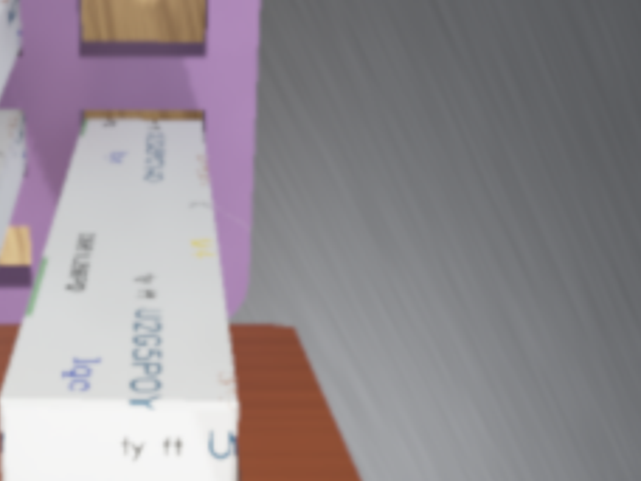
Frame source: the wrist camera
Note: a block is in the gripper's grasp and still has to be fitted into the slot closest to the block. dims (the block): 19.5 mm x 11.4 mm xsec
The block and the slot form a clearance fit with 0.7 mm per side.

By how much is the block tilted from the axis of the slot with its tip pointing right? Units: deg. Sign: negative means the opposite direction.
1
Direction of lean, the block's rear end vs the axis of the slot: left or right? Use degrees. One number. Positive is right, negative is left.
-1
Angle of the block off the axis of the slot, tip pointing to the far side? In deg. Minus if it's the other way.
8
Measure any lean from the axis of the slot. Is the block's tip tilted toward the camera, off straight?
No.
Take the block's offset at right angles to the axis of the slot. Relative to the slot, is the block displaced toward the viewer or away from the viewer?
Away from the viewer
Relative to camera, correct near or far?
Near
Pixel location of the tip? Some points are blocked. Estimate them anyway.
(143, 152)
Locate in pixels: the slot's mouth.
(143, 144)
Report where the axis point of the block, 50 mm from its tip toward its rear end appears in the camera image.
(131, 299)
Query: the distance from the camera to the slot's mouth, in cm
15.4 cm
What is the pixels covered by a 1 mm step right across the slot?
5.9
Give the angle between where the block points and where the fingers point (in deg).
12°
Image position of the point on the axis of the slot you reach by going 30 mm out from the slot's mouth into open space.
(140, 243)
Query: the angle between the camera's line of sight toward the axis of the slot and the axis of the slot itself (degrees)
27°
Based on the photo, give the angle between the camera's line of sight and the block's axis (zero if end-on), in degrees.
19°
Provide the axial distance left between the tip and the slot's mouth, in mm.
1.0 mm
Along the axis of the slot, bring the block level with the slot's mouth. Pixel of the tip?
(143, 149)
